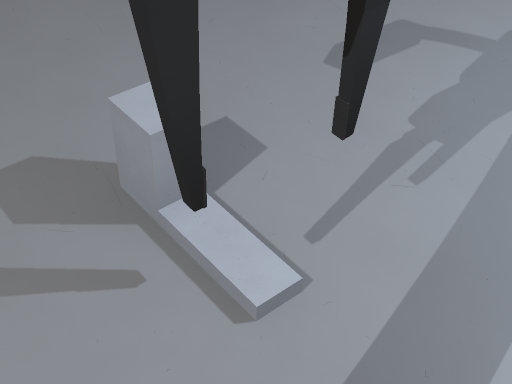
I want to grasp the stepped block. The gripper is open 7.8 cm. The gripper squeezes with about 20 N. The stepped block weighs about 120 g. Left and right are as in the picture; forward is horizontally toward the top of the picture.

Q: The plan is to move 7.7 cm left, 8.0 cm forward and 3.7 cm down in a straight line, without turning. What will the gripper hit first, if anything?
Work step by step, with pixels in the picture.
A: Path of the gripper's tip: [273, 167] to [134, 126]
Height above the table: 9.4 cm to 5.8 cm
Nothing is in the way.
Answer: Nothing
